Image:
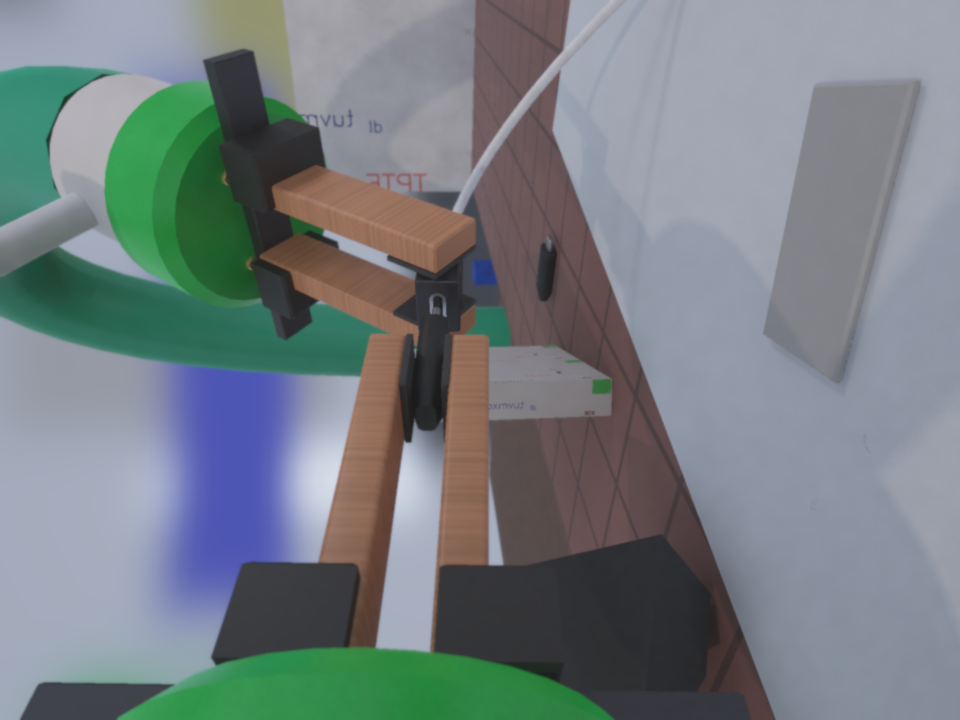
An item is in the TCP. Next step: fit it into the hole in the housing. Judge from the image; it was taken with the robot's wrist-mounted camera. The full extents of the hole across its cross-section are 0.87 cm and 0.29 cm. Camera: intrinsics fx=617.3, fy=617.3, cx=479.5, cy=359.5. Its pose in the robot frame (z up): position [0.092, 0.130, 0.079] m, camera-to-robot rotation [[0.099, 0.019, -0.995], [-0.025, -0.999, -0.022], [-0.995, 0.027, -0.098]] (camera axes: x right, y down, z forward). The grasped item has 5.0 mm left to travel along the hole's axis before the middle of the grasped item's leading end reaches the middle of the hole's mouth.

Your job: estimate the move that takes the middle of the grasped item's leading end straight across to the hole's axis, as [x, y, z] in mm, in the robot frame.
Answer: [0.0, 0.0, 0.0]
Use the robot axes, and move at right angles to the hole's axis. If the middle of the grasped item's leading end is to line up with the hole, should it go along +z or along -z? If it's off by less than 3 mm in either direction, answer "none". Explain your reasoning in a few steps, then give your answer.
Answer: Move right ≈ 0.0 mm, along [0.02, -0.13, -0.99]
Move farther from the camera ≈ 0.0 mm, along [-0.65, -0.75, 0.08]
z: 0.0 × -0.99 + 0.0 × 0.08 = 0.0 mm
Answer: none
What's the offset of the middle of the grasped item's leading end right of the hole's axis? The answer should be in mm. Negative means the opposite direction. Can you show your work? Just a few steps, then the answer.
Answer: Tip at [436, 318], hole at [438, 307]
Gap along the axis ≈ 5.0 mm
Pushed straight in, it lands at [438, 307]
Its miss has a component of 0.0 px left
Scale that way ≈ 3.38 px/mm
Offset = 0.0 / 3.38 = 0.0 mm
Answer: 0.0
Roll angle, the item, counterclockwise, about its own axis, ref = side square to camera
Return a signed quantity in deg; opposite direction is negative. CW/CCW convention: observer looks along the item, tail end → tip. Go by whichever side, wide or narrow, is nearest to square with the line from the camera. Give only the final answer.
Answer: 7
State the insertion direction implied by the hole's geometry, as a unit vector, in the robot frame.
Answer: [-0.76, 0.64, -0.10]
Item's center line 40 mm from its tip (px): [426, 418]
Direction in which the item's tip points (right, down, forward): [0.01, -0.66, 0.75]
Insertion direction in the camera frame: [0.01, -0.66, 0.75]
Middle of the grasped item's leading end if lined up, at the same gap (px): [436, 318]
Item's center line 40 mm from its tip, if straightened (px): [426, 418]
